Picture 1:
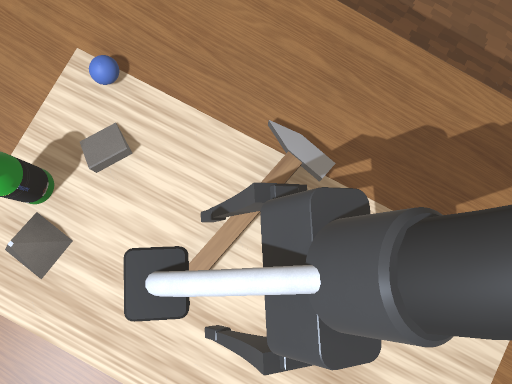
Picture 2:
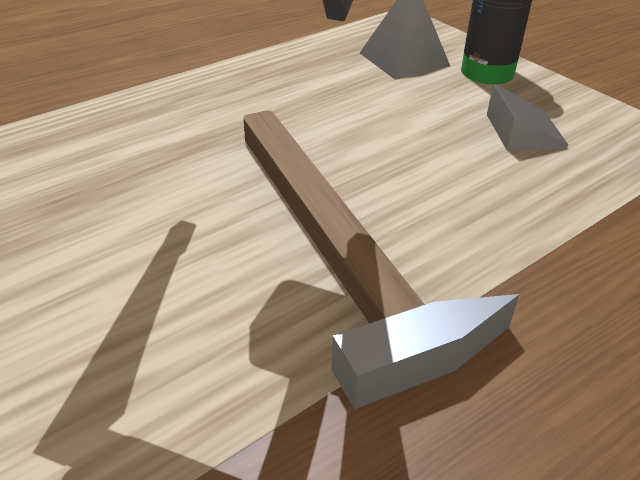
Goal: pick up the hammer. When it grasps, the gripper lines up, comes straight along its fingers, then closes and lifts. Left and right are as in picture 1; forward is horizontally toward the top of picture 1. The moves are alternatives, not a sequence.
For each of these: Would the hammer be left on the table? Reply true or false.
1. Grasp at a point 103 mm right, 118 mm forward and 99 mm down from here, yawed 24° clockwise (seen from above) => false
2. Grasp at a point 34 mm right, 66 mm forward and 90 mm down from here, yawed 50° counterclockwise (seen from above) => true
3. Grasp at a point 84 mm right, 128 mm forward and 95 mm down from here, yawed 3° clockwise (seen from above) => true
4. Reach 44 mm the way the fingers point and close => true
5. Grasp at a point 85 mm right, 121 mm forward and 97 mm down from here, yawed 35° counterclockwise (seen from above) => true
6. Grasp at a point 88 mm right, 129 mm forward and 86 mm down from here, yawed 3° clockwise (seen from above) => true
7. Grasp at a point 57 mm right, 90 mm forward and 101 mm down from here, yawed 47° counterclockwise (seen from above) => false
